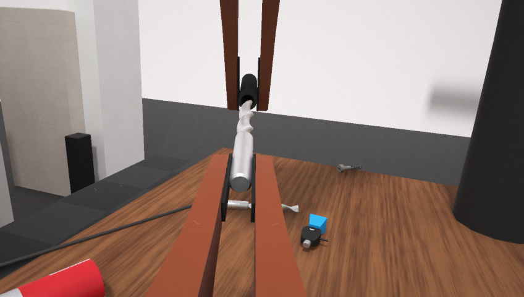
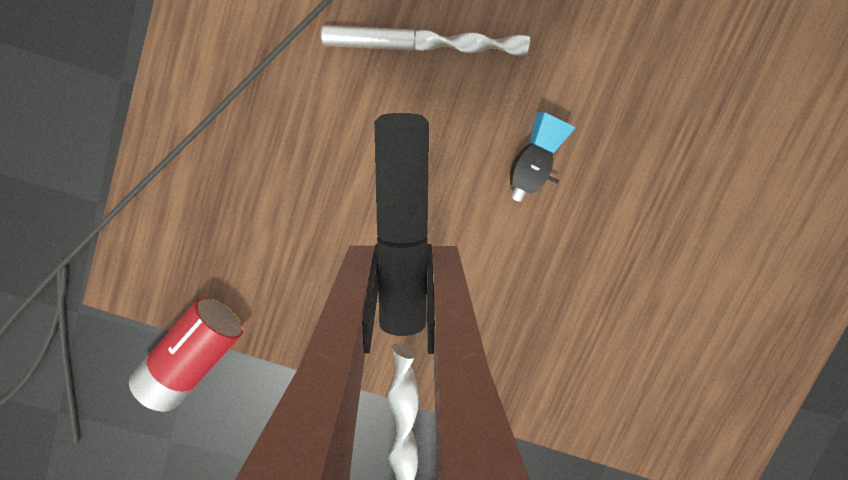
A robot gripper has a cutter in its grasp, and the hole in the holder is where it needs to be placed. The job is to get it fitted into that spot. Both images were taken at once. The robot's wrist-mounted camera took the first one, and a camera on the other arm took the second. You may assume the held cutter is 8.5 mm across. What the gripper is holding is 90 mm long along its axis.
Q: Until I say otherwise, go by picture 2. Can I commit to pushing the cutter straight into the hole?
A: Yes. It's lined up and straight, so push it straight in.
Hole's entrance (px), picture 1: x=247, y=101
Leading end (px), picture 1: x=247, y=105
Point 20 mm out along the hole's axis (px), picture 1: x=246, y=111
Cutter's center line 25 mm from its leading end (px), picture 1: x=245, y=120
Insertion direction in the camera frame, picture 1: [-0.01, -0.44, 0.90]
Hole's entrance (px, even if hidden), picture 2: x=402, y=323
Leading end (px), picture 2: x=402, y=351
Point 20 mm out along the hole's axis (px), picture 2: x=403, y=387
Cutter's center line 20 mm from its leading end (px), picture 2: x=403, y=412
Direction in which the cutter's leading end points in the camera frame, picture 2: [0.01, -0.92, -0.38]
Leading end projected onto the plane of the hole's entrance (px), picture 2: x=402, y=323
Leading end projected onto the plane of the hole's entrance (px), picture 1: x=247, y=101

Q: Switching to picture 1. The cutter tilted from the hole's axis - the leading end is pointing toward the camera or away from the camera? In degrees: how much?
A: 0°

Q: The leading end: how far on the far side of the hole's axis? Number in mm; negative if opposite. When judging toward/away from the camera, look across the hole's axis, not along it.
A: -0.1
